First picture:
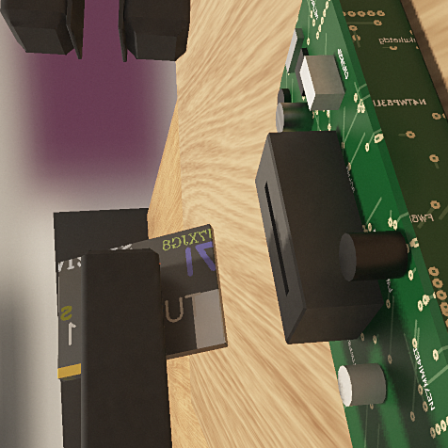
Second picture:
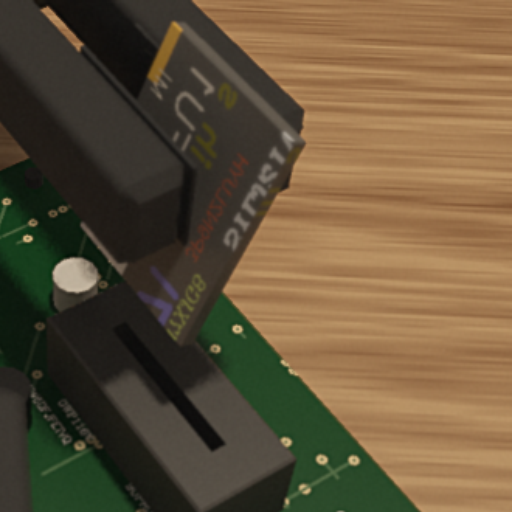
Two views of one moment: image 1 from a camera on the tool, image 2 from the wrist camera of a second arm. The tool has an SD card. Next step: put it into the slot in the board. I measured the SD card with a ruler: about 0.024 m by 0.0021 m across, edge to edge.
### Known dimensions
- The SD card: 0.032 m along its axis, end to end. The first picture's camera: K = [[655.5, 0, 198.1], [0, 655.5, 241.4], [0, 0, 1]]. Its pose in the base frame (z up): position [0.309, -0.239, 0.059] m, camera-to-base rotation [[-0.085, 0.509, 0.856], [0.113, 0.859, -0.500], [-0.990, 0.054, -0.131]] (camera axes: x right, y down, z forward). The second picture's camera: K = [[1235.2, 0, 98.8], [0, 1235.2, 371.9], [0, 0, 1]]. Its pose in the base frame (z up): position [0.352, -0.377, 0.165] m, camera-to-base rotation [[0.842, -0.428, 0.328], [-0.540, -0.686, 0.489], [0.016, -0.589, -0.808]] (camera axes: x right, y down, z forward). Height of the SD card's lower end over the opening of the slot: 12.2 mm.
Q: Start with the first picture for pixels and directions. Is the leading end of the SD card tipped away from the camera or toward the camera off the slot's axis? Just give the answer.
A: Toward
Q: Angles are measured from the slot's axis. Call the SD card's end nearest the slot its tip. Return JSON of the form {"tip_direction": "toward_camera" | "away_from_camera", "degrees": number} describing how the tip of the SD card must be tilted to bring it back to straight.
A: {"tip_direction": "away_from_camera", "degrees": 21}
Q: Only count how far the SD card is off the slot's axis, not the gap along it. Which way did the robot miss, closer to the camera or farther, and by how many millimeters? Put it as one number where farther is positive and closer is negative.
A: -4.3 mm
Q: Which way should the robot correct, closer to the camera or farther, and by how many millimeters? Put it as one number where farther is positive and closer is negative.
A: +4.3 mm
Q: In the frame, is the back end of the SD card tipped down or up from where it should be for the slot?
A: down
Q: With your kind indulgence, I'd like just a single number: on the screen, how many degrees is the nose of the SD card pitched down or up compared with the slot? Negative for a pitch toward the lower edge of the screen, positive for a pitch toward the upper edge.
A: +10°
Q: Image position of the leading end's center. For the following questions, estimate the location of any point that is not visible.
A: [219, 282]
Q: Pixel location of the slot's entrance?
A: [276, 236]
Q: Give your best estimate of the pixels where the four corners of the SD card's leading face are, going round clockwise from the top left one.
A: [210, 223], [213, 228], [228, 346], [225, 343]
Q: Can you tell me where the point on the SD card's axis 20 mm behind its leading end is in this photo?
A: [117, 306]
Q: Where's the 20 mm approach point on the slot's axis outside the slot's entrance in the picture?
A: [171, 241]
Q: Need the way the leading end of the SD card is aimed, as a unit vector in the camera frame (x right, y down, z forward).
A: [0.94, -0.24, -0.23]
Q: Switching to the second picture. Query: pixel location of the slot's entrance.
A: [166, 384]
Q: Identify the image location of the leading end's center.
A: [134, 284]
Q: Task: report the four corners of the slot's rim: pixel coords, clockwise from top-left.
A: [110, 328], [125, 321], [226, 444], [211, 452]
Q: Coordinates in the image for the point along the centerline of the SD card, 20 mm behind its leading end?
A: [195, 162]
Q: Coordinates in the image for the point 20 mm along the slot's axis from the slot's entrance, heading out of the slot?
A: [176, 290]
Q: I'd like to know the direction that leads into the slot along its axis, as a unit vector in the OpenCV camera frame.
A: [-0.02, 0.59, 0.81]
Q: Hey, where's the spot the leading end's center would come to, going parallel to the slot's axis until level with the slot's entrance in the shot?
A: [130, 340]
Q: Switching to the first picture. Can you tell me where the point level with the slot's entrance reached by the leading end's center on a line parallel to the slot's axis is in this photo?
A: [284, 278]
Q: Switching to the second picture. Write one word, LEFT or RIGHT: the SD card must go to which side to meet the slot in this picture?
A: RIGHT
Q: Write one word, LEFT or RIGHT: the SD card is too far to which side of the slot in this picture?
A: LEFT
